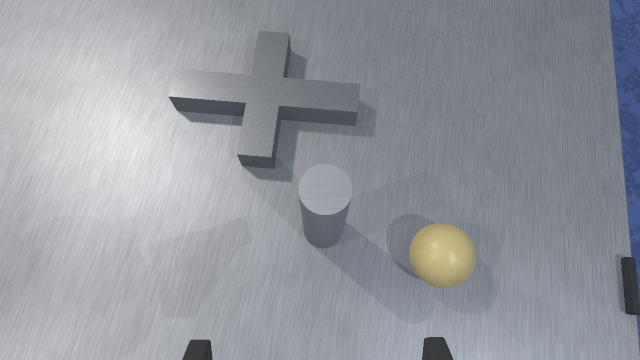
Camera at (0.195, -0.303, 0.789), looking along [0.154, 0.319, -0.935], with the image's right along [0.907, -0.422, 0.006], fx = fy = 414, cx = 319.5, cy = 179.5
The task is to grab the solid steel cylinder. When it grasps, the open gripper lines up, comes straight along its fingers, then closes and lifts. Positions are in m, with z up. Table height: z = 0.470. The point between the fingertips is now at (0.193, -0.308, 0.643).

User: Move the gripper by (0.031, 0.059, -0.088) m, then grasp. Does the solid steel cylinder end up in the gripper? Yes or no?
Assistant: No

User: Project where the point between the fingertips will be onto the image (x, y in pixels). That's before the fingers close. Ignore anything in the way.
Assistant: (323, 224)

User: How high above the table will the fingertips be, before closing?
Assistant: 0.085 m

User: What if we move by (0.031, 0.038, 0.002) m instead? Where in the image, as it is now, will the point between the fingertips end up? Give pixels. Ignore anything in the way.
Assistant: (352, 214)

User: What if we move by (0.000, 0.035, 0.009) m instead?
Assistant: (273, 254)

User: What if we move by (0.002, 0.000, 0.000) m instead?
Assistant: (323, 353)

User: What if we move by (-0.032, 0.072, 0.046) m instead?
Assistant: (95, 151)

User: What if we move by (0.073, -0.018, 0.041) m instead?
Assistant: (619, 299)

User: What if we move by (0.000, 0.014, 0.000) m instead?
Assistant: (300, 315)

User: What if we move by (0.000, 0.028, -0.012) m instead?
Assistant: (286, 282)
